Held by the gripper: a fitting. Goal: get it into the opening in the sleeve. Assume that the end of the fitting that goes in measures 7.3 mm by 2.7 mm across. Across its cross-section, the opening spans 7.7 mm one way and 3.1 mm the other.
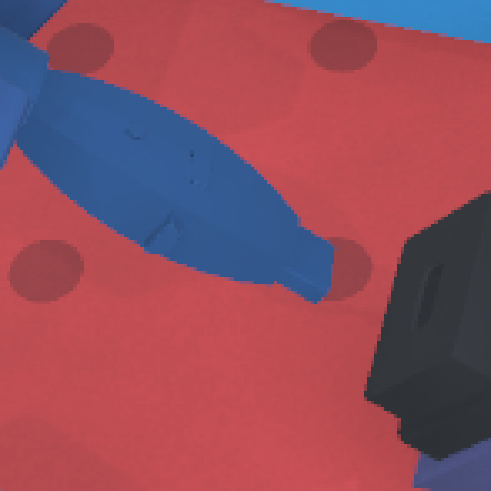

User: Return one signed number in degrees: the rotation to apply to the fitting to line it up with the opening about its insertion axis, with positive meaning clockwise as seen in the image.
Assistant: 15

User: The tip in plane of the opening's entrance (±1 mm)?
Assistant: No

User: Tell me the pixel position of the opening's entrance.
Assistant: (427, 294)

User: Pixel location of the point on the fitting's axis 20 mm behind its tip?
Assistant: (165, 182)

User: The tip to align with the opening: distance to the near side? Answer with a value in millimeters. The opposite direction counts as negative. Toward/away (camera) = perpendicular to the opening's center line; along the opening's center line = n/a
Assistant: 2.4

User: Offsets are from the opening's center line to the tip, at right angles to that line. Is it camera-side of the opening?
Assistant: No.

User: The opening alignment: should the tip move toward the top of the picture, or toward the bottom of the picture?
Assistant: Up

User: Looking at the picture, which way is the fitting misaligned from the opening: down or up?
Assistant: Down

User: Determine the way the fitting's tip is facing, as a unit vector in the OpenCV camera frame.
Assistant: [0.80, 0.50, 0.33]

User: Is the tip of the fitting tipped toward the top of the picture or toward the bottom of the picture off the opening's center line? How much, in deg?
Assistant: 0 degrees

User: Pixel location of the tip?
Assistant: (325, 275)

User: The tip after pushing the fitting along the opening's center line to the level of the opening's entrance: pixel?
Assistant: (401, 319)

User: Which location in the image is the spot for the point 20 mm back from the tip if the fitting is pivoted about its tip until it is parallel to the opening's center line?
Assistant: (165, 182)

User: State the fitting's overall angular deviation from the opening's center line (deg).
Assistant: 0 degrees
